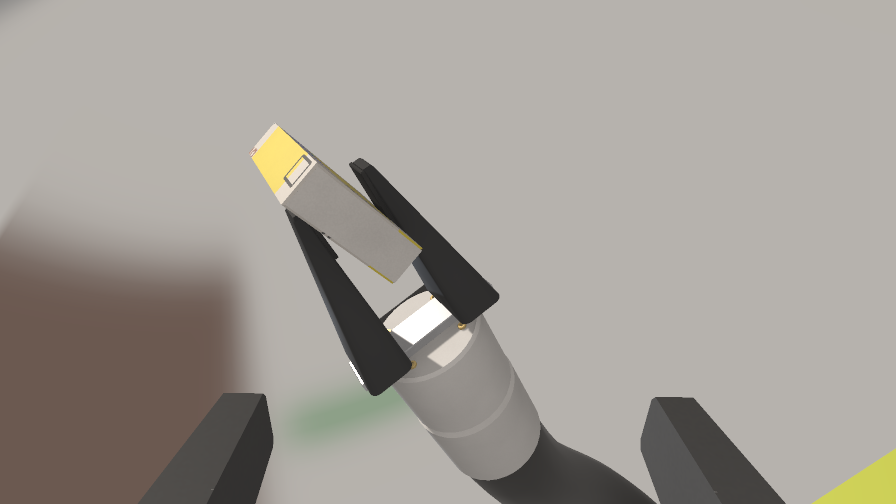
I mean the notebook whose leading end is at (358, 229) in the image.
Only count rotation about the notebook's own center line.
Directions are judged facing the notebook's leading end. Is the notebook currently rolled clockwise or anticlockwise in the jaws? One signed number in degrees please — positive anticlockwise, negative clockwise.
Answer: 17
